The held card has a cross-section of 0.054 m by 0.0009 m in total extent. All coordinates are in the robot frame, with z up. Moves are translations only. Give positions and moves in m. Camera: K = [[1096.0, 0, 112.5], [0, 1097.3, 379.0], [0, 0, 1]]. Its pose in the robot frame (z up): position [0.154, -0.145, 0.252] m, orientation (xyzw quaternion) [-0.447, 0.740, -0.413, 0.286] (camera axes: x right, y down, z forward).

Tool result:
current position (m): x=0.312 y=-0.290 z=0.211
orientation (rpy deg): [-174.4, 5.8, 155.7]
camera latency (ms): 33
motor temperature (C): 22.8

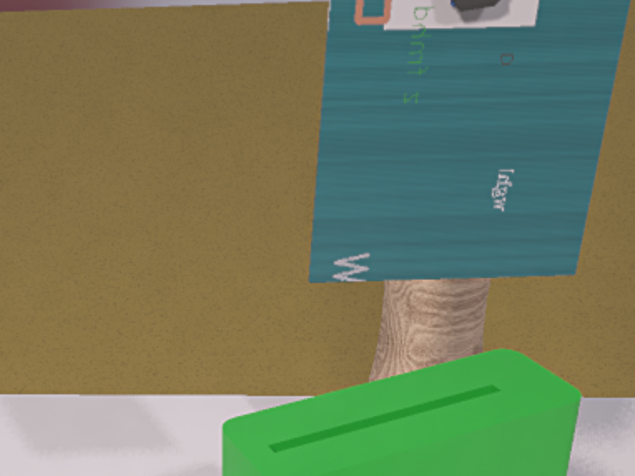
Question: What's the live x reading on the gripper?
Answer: 0.312

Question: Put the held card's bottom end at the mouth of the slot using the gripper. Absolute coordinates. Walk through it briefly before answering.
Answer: Now at x=0.312 y=-0.290 z=0.211
Move by x=0.001 y=0.010 z=-0.031
x: 0.312 + 0.001 = 0.313
y: -0.290 + 0.010 = -0.280
z: 0.211 - 0.031 = 0.180
Answer: x=0.313 y=-0.280 z=0.180

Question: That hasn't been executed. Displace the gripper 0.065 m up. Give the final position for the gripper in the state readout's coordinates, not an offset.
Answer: x=0.312 y=-0.290 z=0.276
